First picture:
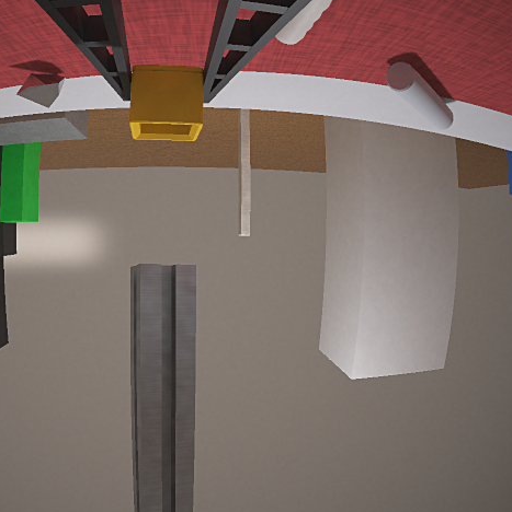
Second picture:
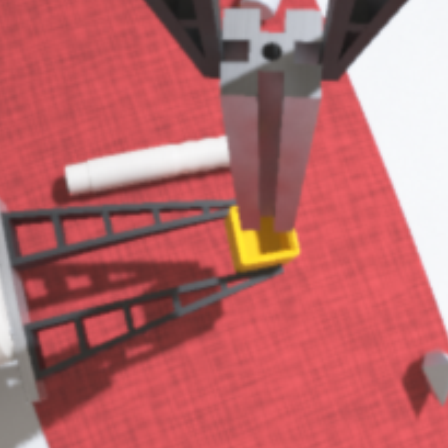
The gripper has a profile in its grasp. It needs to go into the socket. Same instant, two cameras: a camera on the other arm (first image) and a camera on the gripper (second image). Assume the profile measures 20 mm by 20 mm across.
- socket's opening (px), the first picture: (165, 132)
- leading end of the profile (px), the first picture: (161, 266)
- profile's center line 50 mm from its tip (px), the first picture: (161, 397)
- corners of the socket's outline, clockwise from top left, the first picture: (138, 124), (193, 126), (188, 139), (140, 137)
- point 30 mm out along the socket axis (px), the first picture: (163, 206)
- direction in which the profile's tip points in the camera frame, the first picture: [0.00, -1.00, 0.08]
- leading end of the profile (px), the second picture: (267, 205)
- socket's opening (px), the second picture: (265, 230)
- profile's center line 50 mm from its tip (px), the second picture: (268, 168)
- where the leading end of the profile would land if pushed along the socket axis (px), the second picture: (247, 234)
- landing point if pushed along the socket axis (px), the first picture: (165, 126)
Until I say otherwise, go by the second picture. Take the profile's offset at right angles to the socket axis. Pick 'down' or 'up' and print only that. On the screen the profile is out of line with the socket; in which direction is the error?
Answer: down
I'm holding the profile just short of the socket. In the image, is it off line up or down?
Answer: down
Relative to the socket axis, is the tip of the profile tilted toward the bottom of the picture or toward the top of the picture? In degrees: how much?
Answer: up, 1°
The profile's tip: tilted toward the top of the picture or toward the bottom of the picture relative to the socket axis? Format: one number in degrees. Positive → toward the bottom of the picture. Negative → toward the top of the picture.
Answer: -1
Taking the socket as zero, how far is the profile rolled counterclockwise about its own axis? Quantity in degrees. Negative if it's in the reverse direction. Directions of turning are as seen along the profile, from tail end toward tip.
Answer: -13
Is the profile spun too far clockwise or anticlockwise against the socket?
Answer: clockwise
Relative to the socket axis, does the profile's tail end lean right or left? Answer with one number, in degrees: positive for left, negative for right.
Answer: 9
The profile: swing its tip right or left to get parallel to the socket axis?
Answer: left
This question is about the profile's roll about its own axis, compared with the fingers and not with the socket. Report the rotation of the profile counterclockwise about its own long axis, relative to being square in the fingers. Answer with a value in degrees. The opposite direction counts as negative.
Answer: 0
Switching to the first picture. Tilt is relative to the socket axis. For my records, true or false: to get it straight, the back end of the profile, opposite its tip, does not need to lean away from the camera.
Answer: False
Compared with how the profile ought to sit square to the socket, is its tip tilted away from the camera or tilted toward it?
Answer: Away from the camera
